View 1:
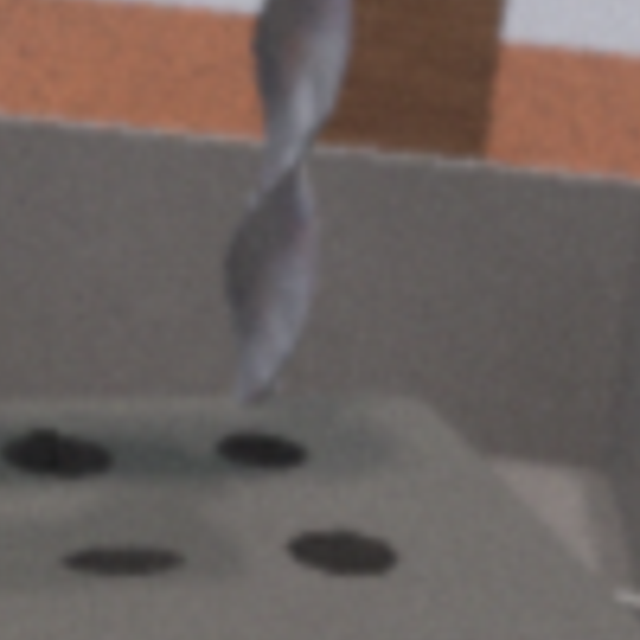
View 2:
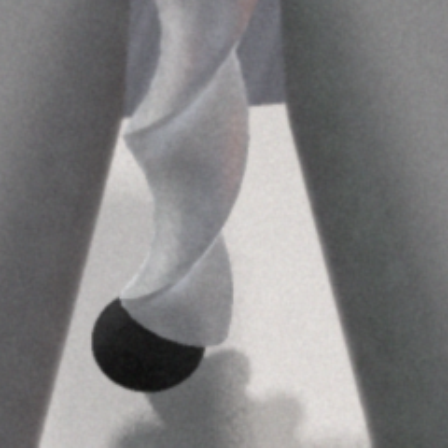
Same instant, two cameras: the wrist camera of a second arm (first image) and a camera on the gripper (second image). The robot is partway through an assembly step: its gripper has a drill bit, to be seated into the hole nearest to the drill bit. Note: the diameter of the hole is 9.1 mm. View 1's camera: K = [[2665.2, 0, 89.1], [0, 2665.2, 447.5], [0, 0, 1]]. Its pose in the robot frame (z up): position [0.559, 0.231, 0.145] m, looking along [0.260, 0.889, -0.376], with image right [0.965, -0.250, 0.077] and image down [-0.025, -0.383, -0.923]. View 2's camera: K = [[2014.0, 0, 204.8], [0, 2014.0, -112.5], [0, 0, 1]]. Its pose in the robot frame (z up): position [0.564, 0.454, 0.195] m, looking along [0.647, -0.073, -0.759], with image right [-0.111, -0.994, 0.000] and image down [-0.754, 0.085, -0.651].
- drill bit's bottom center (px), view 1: (255, 390)
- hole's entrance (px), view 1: (261, 450)
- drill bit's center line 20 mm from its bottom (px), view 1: (281, 185)
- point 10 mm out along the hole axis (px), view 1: (272, 351)
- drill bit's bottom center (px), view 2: (175, 317)
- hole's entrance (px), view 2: (148, 339)
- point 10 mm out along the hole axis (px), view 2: (145, 275)
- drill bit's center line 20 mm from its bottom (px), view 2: (183, 171)
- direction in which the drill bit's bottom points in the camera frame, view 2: [-0.04, 0.66, 0.75]
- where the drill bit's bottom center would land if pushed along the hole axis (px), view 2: (176, 360)
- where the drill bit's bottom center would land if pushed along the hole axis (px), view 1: (247, 459)
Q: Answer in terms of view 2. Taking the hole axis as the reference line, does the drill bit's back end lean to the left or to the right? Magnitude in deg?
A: 2° right
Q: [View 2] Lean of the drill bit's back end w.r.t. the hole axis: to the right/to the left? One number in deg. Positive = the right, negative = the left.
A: +2
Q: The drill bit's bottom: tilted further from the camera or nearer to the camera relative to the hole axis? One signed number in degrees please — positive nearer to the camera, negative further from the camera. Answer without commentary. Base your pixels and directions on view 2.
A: 0
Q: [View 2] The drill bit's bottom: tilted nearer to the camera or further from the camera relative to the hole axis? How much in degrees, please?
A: 0°
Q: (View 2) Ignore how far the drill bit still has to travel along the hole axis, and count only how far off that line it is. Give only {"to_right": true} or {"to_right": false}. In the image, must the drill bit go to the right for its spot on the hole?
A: {"to_right": false}
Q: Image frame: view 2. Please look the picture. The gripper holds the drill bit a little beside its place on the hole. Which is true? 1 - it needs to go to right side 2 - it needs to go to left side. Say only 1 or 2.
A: 2
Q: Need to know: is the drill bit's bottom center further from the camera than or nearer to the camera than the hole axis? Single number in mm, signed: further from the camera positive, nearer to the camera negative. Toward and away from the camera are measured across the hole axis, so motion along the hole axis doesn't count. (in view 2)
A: -1.9
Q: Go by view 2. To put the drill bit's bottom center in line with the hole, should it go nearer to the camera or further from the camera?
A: further
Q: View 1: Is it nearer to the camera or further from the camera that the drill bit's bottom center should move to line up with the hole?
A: further
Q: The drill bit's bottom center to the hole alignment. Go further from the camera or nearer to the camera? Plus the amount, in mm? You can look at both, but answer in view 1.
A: 2.6 mm further
